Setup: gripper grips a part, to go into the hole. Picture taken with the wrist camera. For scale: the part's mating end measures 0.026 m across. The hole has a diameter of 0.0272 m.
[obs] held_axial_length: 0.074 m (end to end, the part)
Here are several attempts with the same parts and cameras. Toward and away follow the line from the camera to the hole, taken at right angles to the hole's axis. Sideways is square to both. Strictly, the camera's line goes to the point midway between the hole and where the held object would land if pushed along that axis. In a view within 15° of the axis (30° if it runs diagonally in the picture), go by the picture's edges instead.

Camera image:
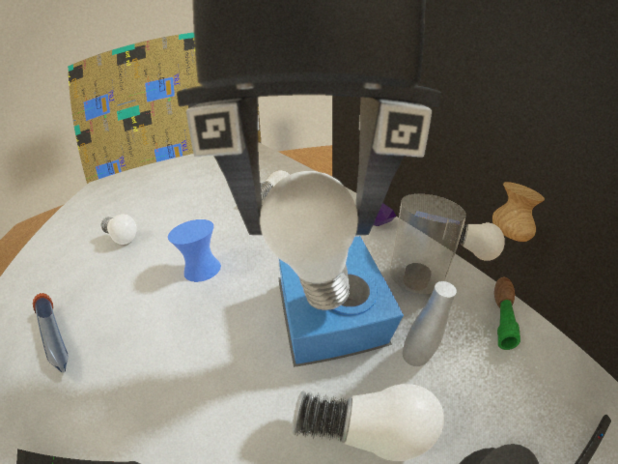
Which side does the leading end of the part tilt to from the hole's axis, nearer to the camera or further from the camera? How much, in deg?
3.8° further
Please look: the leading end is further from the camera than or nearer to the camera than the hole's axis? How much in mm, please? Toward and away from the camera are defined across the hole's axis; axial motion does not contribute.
10.8 mm nearer
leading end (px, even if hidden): (328,292)
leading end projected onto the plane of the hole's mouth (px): (327,300)
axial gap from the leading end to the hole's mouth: 7.7 mm

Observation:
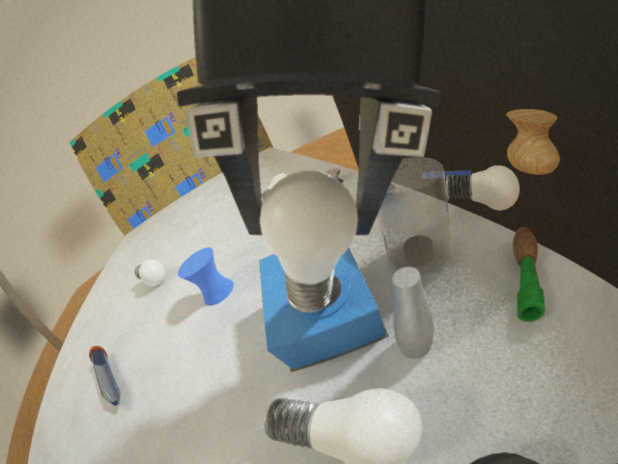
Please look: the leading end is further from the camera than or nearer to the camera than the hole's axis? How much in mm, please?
3.6 mm nearer
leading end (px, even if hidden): (309,295)
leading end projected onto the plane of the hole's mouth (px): (312,300)
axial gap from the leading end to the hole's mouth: 5.7 mm

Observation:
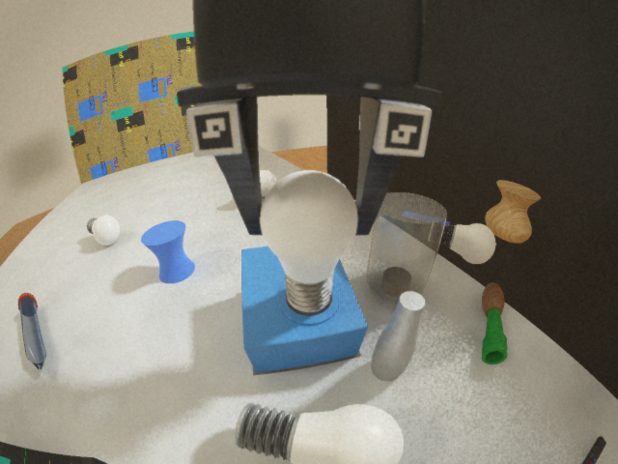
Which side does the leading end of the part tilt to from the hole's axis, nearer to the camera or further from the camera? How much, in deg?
0.0°
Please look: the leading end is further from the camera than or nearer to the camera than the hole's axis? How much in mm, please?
0.0 mm
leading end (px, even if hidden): (309,295)
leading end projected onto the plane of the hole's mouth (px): (309,296)
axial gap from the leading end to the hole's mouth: 1.1 mm

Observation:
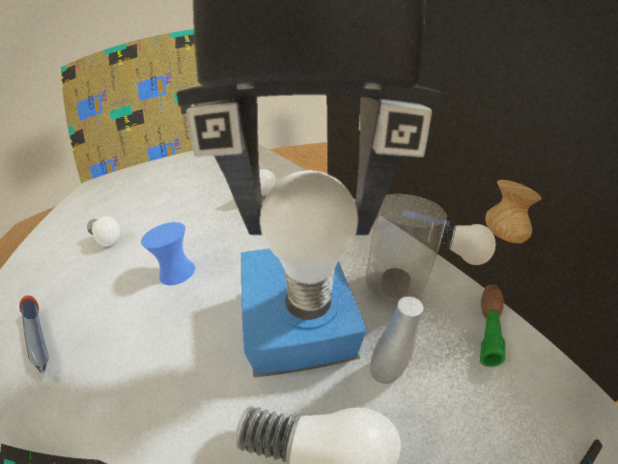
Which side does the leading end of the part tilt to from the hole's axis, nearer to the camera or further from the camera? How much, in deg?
1.0° further
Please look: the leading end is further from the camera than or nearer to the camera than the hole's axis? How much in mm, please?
2.6 mm further
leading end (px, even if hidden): (309,293)
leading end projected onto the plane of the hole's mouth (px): (309,296)
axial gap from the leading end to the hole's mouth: 3.2 mm

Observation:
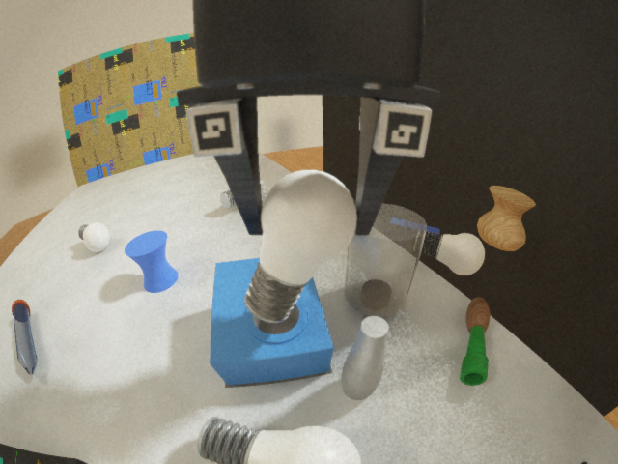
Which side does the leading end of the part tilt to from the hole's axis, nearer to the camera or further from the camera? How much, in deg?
11.2° nearer
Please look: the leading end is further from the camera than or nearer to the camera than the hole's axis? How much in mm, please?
2.9 mm nearer
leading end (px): (266,306)
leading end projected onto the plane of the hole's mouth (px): (269,319)
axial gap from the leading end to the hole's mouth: 13.2 mm

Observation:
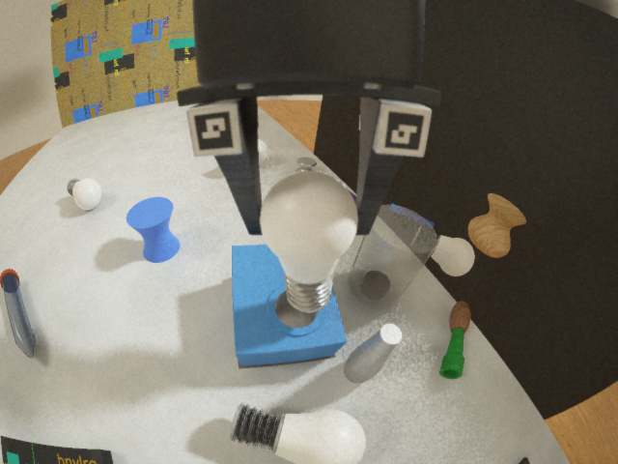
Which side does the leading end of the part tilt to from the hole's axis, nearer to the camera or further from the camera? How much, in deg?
8.4° nearer
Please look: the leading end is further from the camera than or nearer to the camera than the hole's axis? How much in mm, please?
3.0 mm further
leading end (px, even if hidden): (309,295)
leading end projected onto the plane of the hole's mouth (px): (305,305)
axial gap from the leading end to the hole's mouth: 14.7 mm

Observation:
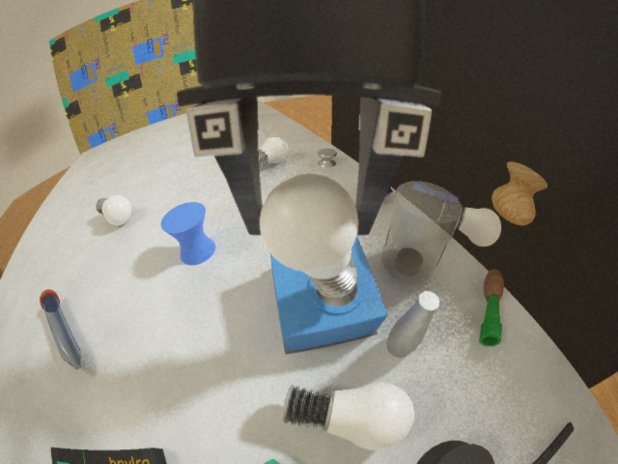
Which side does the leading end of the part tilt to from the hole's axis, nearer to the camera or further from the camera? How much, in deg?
4.6° further
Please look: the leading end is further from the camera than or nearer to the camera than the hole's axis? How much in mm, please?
2.4 mm nearer
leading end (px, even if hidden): (337,279)
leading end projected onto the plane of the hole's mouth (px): (335,290)
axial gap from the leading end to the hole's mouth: 13.9 mm

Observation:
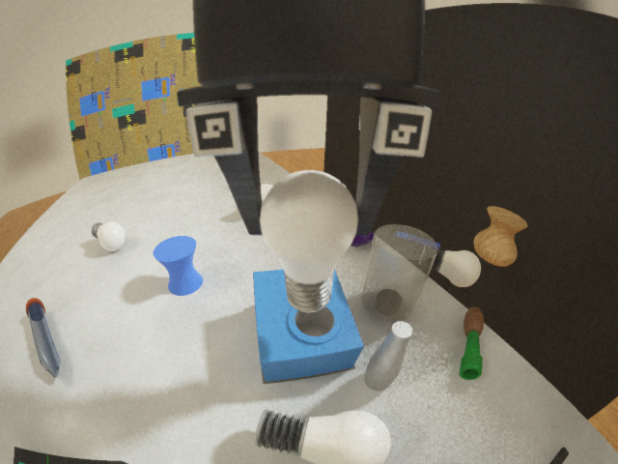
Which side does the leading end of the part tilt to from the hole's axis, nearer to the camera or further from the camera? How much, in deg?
0.5° further
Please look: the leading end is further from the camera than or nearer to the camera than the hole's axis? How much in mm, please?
3.7 mm nearer
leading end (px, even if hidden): (309,295)
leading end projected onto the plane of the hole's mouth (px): (306,323)
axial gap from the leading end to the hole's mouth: 30.6 mm
